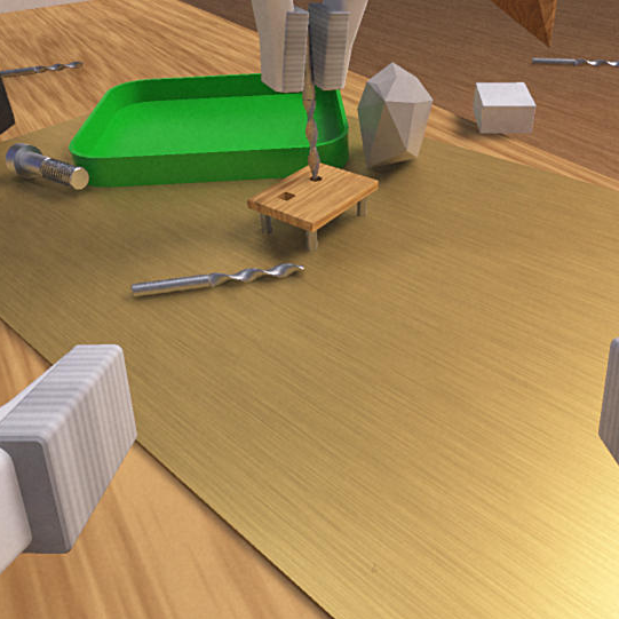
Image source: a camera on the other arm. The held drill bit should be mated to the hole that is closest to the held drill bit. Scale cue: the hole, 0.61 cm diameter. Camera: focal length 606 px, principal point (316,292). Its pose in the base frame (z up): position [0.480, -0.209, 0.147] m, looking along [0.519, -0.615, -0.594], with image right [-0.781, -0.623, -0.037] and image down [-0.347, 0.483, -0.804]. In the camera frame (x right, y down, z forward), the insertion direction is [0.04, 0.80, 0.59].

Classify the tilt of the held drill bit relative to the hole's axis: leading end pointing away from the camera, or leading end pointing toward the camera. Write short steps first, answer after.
If it were straight, the held drill bit would be seen about 64° from end-on
It's seen about 62° from end-on
Its tail end leans 64 - 62 = 2° toward the camera, so its leading end points away from the camera
Final answer: Away
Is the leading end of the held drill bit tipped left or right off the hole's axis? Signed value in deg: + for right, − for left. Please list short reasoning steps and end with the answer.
Leading end at (315,177)
50 mm back along its center line: (306,73)
If it were straight, that would be at (310,71)
The difference has a component of 3.6 px left
At about 2.32 px/mm, that's 3.6 / 2.32 = 1.6 mm
Its tail end leans asin(1.6 / 50) = 2° that way, so its leading end points right
Final answer: 2
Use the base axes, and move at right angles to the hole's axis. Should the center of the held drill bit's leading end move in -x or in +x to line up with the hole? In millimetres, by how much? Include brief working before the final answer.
Move right ≈ 0.4 mm, along [-0.77, -0.64, 0.00]
Move away from the camera ≈ -0.8 mm, along [0.64, -0.77, 0.00]
x: 0.4 × -0.77 + -0.8 × 0.64 = -0.8 mm
Final answer: -x, 0.8 mm
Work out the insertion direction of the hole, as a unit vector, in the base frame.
[0.00, 0.00, -1.00]
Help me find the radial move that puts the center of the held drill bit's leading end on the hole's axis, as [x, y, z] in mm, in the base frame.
[-0.9, 0.4, 0.0]
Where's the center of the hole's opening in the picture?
(315,178)
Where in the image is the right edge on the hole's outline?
(322,178)
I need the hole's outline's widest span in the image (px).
13 px
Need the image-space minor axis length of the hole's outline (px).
6 px
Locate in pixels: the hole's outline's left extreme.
(309,179)
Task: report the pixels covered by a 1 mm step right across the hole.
2.1
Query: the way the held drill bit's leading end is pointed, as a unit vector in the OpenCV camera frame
[0.07, 0.78, 0.63]
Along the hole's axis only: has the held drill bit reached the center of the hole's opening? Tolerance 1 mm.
Yes
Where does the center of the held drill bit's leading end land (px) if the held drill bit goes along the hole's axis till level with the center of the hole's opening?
(315,178)
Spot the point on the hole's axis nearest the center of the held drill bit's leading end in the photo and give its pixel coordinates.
(315,178)
